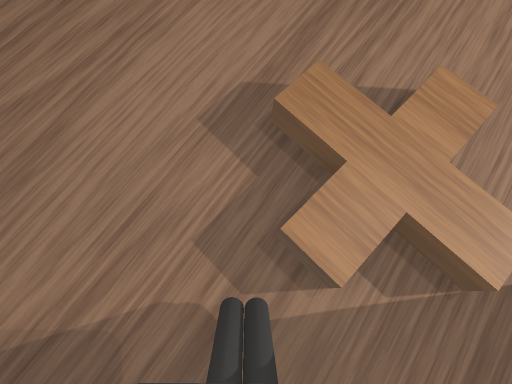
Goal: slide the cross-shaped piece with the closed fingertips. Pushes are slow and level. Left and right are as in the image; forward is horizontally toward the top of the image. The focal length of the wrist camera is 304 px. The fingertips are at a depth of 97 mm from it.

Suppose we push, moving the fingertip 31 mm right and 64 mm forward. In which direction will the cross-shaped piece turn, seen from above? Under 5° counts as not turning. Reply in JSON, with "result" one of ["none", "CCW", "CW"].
{"result": "CW"}

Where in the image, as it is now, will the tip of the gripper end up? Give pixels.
(324, 142)

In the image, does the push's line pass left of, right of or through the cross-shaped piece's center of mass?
Left of it

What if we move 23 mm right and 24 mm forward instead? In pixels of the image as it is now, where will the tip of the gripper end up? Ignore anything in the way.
(310, 246)

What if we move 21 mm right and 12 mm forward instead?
(306, 282)

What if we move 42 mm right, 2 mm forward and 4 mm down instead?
(368, 313)
